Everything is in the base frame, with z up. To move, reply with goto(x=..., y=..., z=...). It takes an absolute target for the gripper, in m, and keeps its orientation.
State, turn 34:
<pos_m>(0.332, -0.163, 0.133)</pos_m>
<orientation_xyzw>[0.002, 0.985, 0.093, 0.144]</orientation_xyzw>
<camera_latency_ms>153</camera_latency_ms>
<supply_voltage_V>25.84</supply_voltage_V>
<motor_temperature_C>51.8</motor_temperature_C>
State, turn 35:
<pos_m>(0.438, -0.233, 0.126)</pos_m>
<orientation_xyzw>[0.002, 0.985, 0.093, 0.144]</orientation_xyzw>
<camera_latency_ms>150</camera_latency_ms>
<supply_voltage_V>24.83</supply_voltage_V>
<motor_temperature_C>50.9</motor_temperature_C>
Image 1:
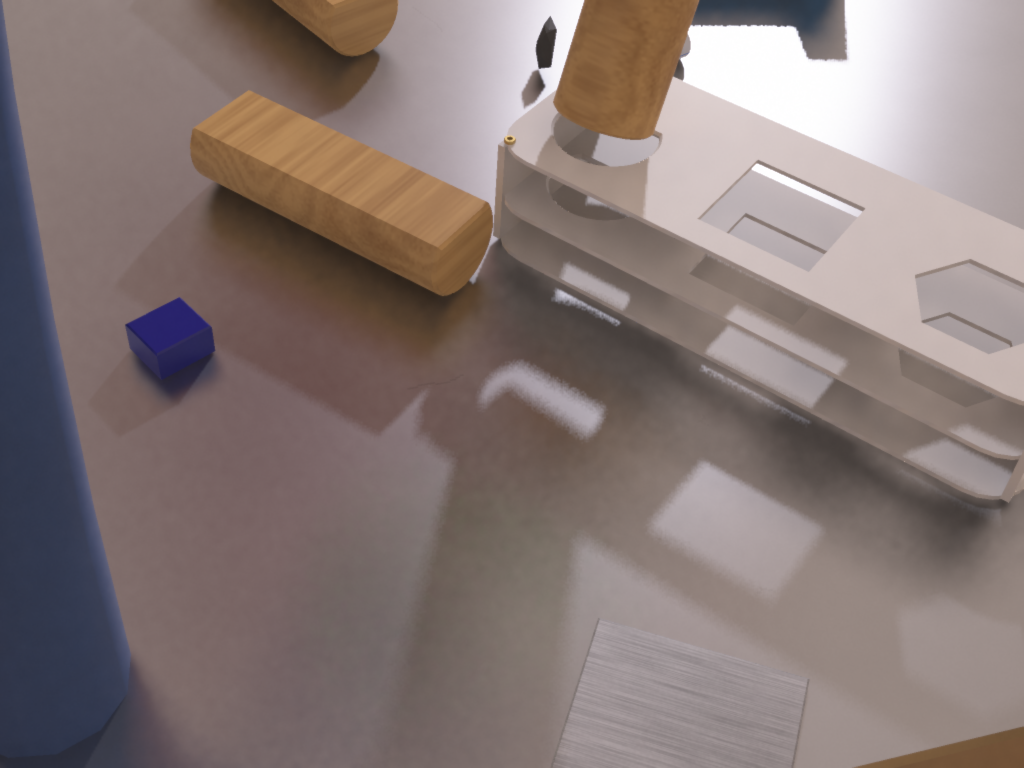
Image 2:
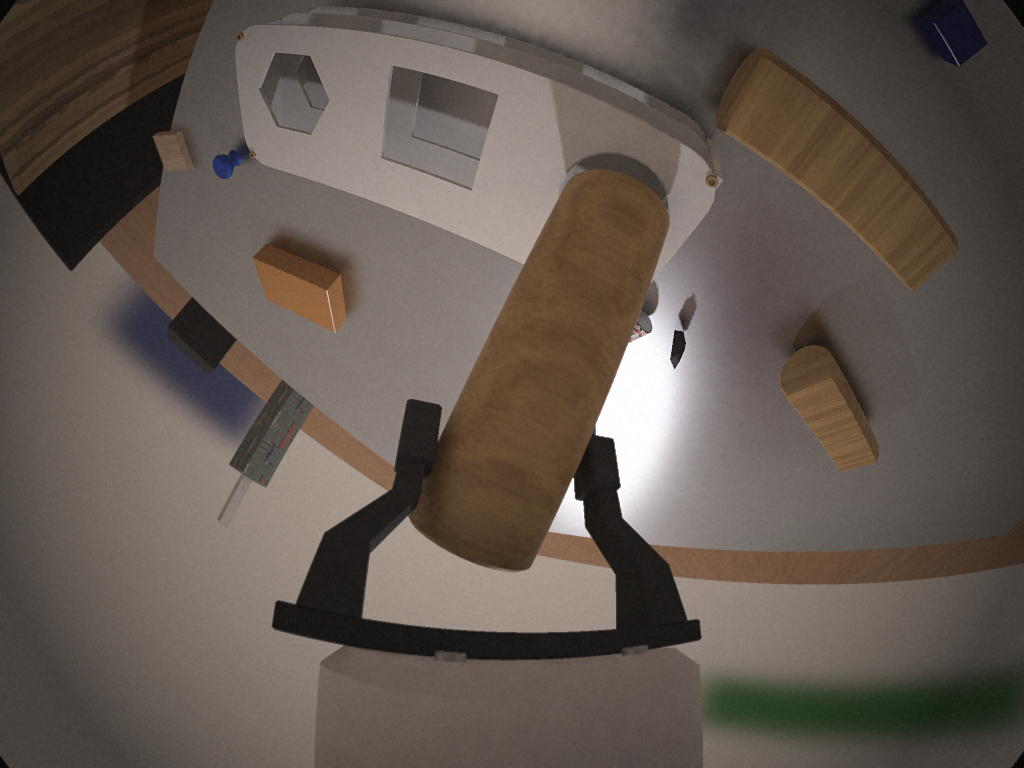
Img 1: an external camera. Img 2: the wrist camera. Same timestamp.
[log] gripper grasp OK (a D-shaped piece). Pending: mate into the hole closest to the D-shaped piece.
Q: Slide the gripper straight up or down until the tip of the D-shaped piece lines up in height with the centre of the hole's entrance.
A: goto(x=0.438, y=-0.233, z=0.120)
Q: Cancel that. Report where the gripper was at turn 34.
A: (0.332, -0.163, 0.133)
